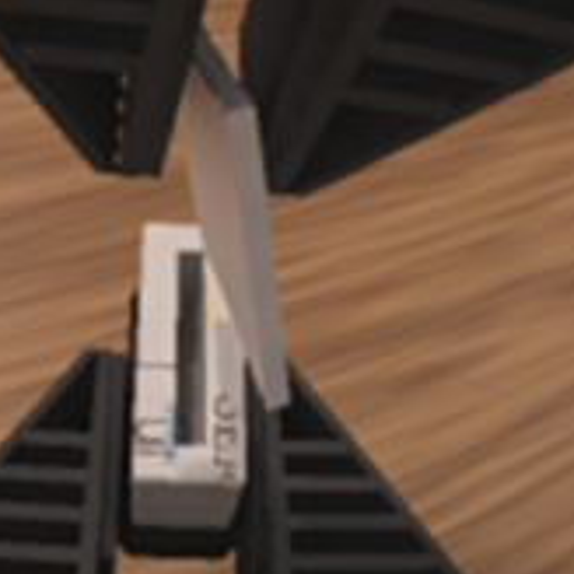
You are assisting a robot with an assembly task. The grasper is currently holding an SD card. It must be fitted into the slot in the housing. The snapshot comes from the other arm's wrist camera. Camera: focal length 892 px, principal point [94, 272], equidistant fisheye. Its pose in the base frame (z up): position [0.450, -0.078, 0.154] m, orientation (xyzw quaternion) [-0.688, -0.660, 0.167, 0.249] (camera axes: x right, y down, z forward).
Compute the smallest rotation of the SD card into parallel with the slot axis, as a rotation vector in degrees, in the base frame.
[-11, 12, 1]
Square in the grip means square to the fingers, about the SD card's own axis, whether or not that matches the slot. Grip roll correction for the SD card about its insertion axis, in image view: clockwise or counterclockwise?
clockwise
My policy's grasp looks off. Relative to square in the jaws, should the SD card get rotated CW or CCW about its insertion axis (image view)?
CW
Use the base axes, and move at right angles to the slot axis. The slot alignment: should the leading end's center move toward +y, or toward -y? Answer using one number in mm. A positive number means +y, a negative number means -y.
-4
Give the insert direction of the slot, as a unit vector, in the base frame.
[0.03, 0.12, -0.99]
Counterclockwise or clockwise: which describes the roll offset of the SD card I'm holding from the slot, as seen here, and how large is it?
Counterclockwise, 14°.
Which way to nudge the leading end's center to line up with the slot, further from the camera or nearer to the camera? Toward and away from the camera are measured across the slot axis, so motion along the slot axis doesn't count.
further
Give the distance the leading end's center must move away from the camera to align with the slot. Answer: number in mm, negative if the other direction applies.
3
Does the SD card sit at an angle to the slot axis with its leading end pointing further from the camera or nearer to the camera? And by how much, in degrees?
9° nearer
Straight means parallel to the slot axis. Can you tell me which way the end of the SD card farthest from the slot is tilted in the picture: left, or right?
Left
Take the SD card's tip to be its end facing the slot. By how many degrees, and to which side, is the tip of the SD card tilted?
14° to the right
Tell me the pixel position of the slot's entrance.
[190, 341]
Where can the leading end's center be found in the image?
[242, 318]
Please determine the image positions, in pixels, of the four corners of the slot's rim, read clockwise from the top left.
[176, 249], [205, 250], [205, 445], [173, 444]
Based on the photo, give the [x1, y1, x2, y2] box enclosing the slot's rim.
[173, 249, 205, 445]
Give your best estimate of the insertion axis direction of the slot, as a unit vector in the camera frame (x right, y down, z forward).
[0.02, 0.58, 0.81]
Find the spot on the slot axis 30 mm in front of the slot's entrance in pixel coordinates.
[212, 154]
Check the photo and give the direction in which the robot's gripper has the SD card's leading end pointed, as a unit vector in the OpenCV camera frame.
[0.22, 0.72, 0.66]
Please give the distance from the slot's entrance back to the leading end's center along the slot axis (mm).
10
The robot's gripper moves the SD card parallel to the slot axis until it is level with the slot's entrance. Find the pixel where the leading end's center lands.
[231, 369]
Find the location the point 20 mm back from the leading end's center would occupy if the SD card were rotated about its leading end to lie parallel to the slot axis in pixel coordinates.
[269, 184]
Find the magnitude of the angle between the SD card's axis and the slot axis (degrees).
16
